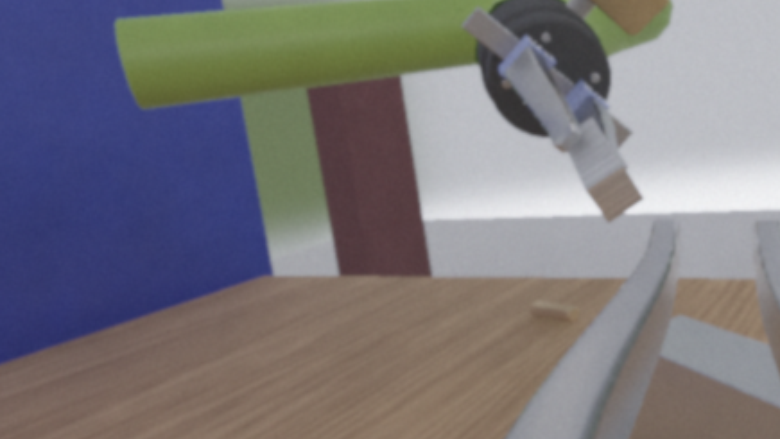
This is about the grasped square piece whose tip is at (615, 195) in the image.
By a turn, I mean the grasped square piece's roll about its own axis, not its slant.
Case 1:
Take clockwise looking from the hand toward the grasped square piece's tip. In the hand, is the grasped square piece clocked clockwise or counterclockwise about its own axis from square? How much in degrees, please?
17.2° counterclockwise
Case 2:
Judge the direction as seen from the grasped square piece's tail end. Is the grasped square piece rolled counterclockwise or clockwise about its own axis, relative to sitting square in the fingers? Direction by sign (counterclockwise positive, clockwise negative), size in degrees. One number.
17.2
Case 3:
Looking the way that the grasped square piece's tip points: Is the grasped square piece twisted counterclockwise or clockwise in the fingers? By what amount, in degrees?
17.2° counterclockwise
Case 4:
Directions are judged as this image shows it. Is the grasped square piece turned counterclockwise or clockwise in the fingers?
Clockwise
